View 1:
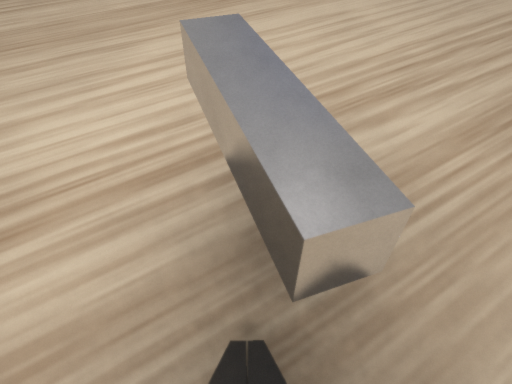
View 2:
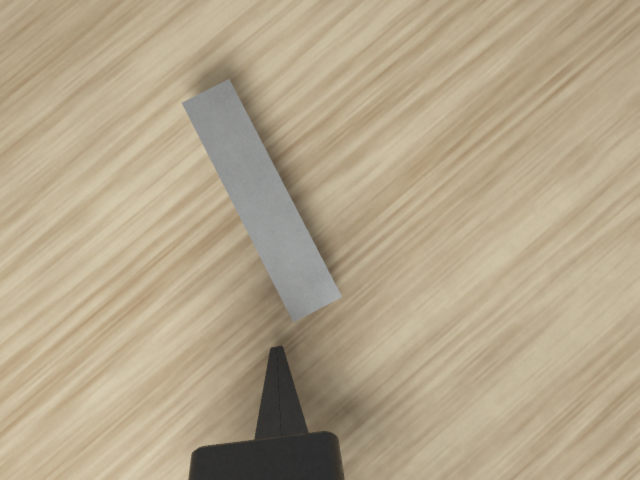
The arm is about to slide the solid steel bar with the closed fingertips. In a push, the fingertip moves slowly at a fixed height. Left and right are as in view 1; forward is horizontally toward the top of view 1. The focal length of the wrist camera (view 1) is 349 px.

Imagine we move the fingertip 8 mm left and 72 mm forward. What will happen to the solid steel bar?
It slides along with almost no turn.

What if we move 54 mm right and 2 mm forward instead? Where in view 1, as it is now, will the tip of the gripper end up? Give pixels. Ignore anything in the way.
(461, 350)

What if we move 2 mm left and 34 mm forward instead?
(243, 243)
